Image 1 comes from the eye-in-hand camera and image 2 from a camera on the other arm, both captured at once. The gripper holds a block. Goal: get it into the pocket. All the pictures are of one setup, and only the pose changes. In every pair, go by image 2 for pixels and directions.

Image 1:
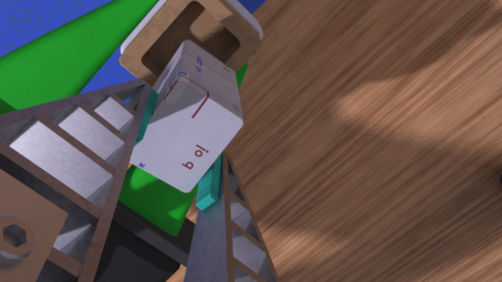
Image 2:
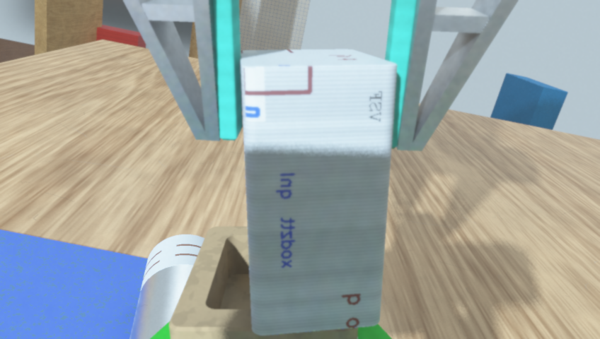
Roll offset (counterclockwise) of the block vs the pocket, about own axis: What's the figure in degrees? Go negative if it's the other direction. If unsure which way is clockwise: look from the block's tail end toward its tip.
7
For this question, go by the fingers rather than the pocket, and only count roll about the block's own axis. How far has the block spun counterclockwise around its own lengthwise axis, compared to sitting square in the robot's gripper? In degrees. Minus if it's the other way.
11
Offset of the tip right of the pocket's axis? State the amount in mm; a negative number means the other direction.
6
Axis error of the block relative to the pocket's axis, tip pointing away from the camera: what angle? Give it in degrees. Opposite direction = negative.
0
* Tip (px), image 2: (306, 283)
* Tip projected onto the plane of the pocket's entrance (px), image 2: (306, 292)
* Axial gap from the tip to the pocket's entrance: 2 mm

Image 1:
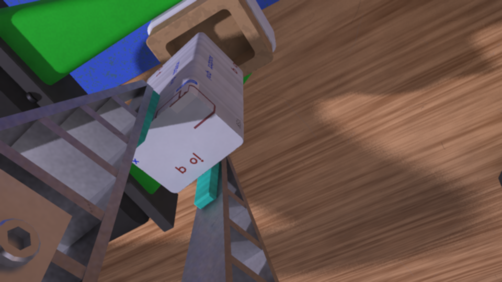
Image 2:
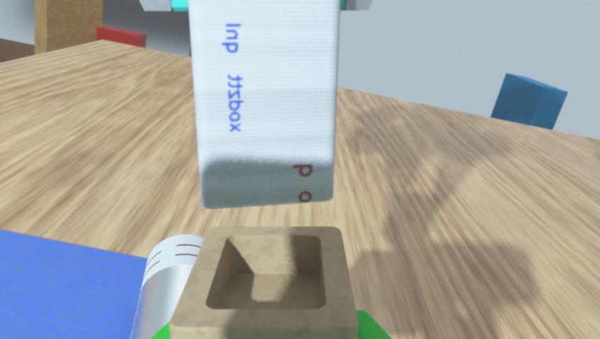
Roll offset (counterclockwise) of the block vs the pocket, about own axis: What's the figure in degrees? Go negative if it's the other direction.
11
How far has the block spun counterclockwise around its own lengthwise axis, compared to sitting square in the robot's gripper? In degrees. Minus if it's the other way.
0
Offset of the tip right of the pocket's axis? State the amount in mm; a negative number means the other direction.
-1
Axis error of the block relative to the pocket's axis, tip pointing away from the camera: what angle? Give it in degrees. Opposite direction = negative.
0
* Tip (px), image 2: (260, 176)
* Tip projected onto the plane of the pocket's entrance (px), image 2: (263, 278)
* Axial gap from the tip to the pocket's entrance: 19 mm

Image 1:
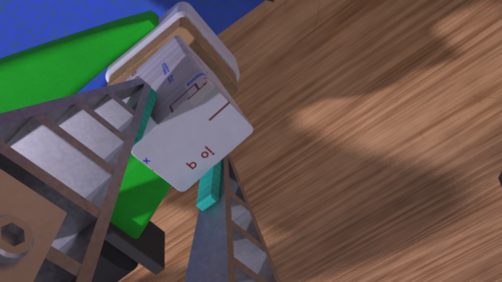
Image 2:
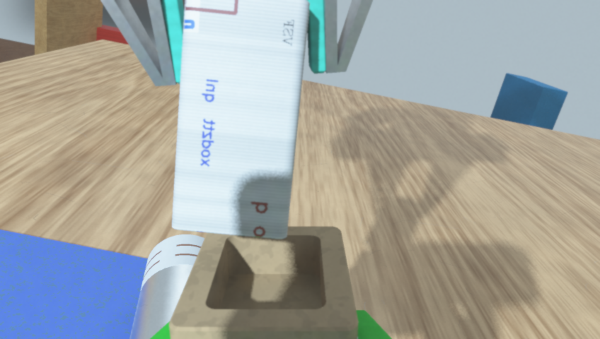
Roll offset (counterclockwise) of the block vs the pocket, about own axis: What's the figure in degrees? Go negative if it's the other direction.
0
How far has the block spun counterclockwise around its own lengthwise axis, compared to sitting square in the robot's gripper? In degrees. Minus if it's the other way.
-3
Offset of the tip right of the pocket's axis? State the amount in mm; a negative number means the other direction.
-5
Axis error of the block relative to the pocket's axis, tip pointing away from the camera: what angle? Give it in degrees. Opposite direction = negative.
-10
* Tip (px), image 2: (237, 215)
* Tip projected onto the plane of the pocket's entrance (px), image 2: (239, 257)
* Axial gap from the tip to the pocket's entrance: 9 mm

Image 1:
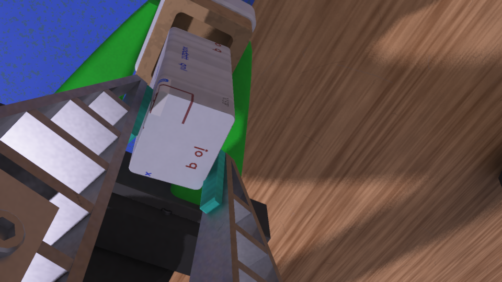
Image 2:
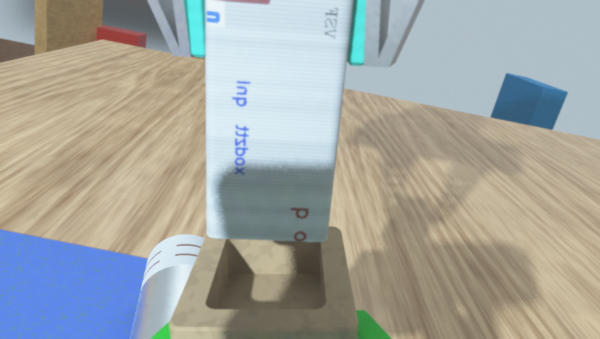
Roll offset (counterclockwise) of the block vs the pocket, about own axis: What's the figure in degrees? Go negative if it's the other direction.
3
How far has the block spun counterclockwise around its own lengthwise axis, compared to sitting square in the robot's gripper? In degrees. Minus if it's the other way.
24
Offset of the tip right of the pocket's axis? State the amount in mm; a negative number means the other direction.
0
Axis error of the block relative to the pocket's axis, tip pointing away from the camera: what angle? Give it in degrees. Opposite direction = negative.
3
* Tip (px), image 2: (268, 204)
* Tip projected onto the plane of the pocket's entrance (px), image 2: (270, 266)
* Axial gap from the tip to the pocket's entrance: 12 mm

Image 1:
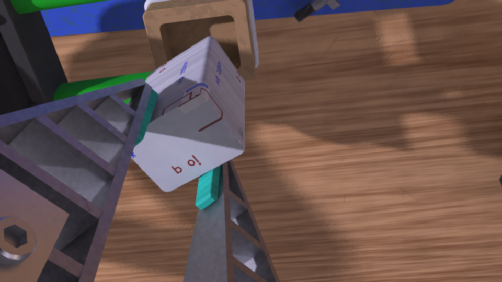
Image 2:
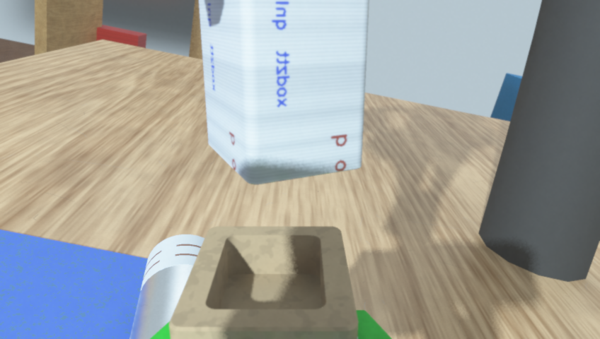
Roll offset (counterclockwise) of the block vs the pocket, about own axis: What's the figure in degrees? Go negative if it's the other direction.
25
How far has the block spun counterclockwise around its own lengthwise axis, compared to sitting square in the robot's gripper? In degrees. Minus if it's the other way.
-10
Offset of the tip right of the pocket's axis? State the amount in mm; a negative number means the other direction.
2
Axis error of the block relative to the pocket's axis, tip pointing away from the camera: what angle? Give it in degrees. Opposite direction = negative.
0
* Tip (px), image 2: (279, 154)
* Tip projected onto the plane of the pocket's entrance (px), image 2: (280, 267)
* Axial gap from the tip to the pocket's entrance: 21 mm
